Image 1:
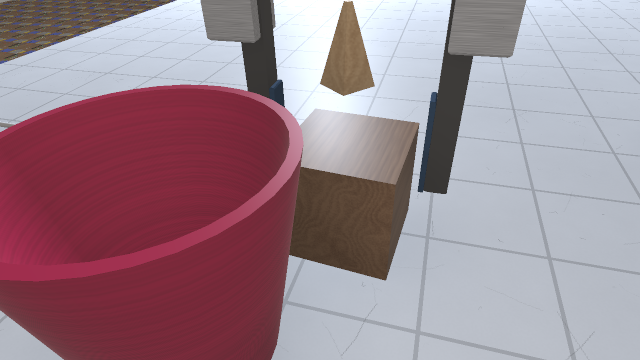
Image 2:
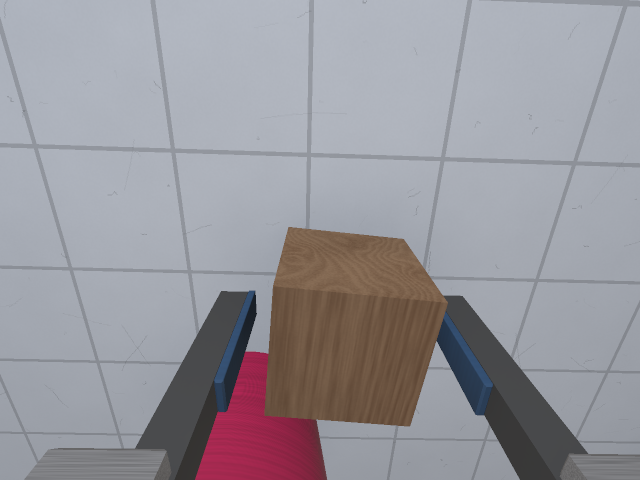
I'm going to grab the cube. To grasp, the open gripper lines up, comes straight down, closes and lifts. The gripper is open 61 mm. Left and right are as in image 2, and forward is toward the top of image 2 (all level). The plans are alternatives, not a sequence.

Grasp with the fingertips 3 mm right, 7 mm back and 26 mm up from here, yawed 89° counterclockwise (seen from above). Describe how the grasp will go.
The fingers miss it, and close on air.

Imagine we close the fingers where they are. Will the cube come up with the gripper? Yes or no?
Yes

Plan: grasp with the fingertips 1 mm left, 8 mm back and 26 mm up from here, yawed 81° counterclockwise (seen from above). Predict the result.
A finger hits the cup on the way in.

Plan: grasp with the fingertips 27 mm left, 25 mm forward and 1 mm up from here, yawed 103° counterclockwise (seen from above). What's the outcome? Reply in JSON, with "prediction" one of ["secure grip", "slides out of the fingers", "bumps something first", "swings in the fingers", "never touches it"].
{"prediction": "bumps something first"}

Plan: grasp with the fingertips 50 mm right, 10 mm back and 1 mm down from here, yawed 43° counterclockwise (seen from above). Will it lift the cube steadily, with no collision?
No
